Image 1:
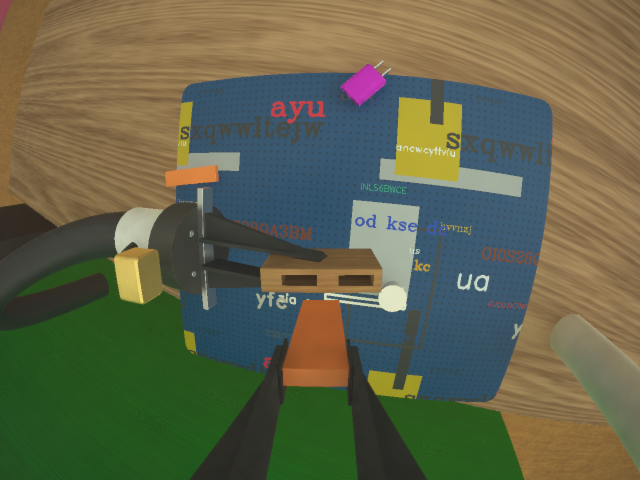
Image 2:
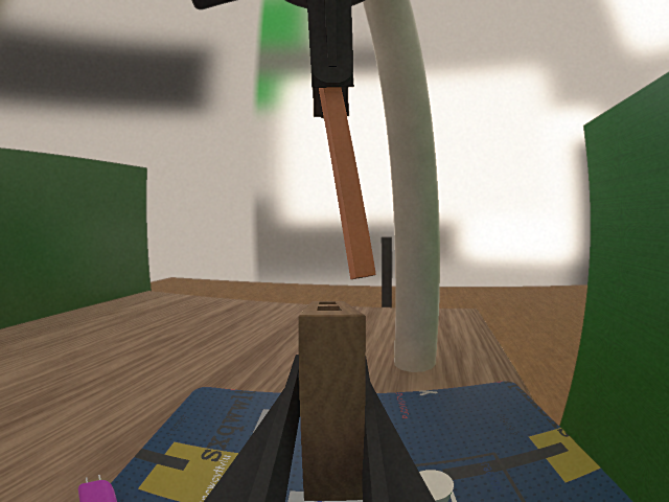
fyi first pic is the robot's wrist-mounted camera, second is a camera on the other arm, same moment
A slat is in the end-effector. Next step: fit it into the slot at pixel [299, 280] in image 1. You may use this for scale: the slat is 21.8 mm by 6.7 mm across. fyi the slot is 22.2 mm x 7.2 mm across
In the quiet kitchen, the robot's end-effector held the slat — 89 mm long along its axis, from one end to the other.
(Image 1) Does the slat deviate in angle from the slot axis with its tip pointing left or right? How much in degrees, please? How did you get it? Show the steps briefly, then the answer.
Tip at (321, 305)
50 mm back along its center line: (318, 335)
If it were straight, that would be at (319, 349)
The difference has a component of 2.7 px left
At about 2.21 px/mm, that's 2.7 / 2.21 = 1.2 mm
Its rear end leans asin(1.2 / 50) = 1° that way, so its tip points right
So: right, 1°
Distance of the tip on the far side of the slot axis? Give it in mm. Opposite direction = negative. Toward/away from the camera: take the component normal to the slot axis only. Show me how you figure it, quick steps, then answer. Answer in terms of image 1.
Image 1: tip at (321, 305), slot at (299, 280)
Image 2: tip at (362, 277), slot at (328, 308)
Let g be the gap along the axis, d the offset away from image 1's camera, and s the offset to the right in image 1
s ≈ 15.5 mm
In image 1 it looks 11.3 mm out along the axis: 0.35 g + 0.93 d - 0.11 s = 11.3
In image 2 it looks 10.8 mm out along the axis: 1.0 g - 0.01 d + 0.06 s = 10.8
Solving: g = 10.0 mm, d = 10.2 mm
So: 10.2
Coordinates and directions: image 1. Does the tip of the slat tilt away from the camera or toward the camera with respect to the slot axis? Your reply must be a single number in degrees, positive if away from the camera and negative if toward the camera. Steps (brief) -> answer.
If it were straight, the slat would be seen about 25° from end-on
It's seen about 16° from end-on
Its rear end leans 25 - 16 = 9° toward the camera, so its tip points away from the camera
So: 9
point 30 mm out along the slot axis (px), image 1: (294, 299)
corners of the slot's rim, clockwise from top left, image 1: (281, 274), (316, 275), (317, 286), (282, 285)
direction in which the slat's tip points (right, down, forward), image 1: [0.02, -0.06, 1.00]
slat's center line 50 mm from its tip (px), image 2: (340, 149)
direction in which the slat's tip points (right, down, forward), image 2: [0.15, 0.98, -0.11]
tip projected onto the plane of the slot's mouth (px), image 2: (362, 305)
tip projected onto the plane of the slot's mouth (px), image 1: (321, 298)
